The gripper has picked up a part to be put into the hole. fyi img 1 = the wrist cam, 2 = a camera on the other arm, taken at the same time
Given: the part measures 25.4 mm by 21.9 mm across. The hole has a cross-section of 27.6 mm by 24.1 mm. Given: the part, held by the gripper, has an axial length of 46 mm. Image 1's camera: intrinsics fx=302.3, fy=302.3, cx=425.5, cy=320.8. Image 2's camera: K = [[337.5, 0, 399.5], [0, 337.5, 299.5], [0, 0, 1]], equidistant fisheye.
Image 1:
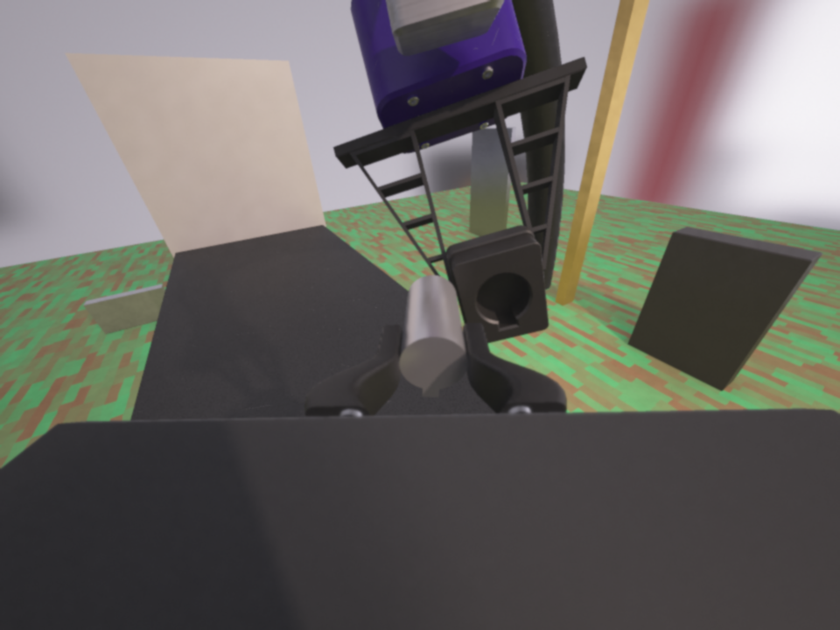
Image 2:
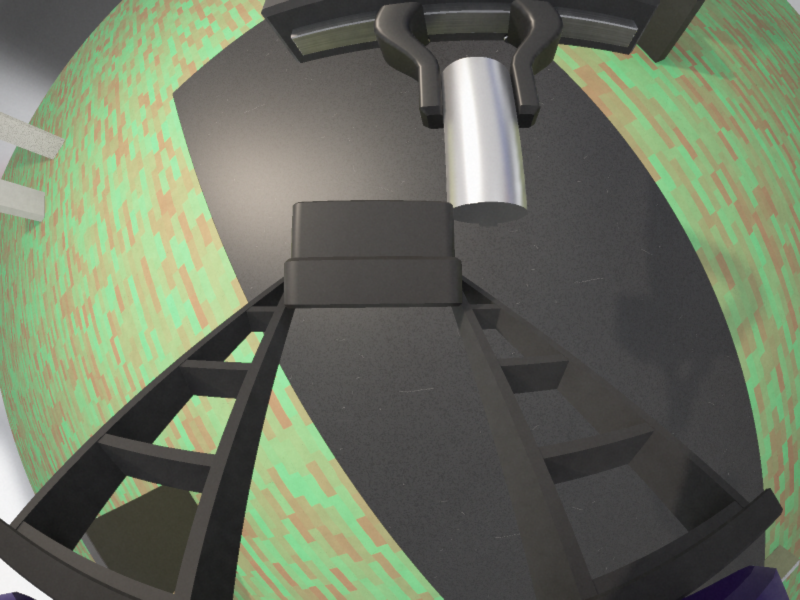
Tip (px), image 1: (431, 297)
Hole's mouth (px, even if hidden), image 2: (372, 222)
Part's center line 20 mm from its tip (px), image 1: (432, 321)
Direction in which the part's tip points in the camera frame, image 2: [0.00, 1.00, -0.02]
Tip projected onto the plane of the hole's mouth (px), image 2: (487, 216)
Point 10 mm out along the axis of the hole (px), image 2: (373, 190)
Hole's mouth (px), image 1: (503, 299)
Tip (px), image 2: (487, 213)

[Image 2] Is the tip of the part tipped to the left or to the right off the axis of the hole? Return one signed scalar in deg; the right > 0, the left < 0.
-0.6

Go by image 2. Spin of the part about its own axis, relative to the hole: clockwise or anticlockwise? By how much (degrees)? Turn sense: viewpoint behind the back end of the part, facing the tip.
20.3° clockwise

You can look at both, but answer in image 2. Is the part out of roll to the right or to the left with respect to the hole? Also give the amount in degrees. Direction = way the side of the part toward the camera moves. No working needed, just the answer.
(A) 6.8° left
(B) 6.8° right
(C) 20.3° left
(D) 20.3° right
C

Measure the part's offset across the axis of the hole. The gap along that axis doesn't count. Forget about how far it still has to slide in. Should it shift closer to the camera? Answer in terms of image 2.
No

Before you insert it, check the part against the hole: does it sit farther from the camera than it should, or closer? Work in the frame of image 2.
Closer
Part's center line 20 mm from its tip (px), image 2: (483, 148)
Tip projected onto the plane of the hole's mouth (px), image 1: (431, 297)
